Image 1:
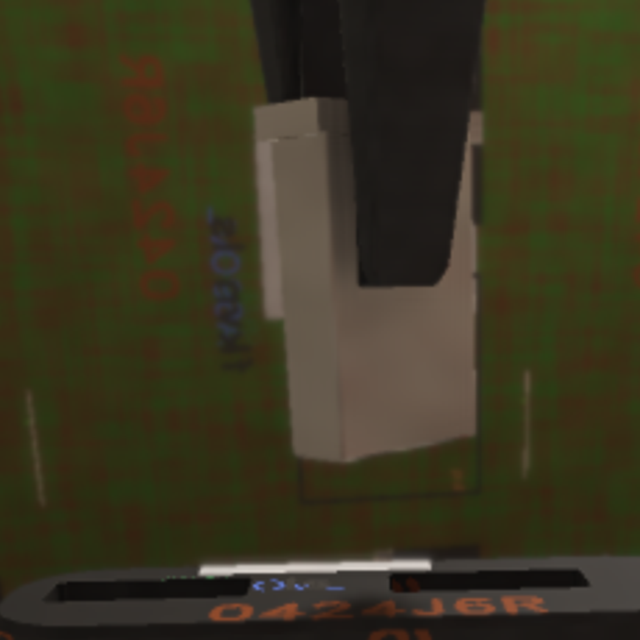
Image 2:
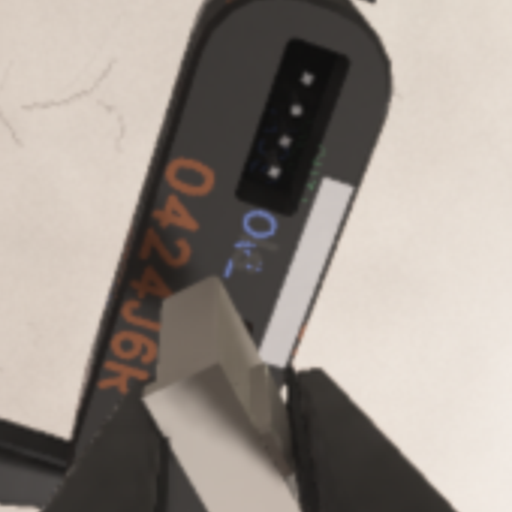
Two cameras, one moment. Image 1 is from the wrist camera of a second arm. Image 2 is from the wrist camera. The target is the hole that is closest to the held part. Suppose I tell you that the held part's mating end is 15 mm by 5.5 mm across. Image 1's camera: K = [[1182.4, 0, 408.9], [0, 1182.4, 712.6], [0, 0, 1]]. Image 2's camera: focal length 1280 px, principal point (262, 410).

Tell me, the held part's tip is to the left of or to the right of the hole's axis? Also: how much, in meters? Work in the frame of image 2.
Right, 0.0025 m

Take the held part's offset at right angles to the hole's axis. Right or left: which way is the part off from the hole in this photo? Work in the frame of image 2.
It's off to the right.

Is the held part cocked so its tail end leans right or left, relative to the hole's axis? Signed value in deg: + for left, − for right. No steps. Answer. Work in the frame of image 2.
-0.2

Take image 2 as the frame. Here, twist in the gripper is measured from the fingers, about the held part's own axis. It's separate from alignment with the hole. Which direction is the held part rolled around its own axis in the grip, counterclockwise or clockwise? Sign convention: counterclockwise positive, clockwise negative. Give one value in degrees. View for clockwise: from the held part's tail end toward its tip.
23.2

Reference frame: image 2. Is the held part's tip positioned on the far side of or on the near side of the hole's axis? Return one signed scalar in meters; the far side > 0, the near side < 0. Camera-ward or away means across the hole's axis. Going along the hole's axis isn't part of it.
-0.0072

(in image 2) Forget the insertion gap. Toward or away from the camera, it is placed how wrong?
Too much toward the camera

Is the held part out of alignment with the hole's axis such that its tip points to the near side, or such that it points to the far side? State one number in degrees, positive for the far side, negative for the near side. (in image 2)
1.3

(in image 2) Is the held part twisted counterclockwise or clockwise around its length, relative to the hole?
Counterclockwise

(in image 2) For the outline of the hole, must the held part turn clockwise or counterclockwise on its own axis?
Clockwise
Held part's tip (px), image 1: (388, 446)
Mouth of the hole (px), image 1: (487, 580)
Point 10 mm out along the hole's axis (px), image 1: (488, 452)
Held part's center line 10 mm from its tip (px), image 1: (382, 307)
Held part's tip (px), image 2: (227, 358)
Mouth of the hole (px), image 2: (200, 384)
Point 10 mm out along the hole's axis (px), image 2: (200, 428)
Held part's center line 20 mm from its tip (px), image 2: (232, 456)
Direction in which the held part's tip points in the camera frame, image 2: [-0.04, -0.40, 0.91]
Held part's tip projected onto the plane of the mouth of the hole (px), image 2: (225, 315)
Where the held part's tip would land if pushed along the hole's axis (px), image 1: (391, 582)
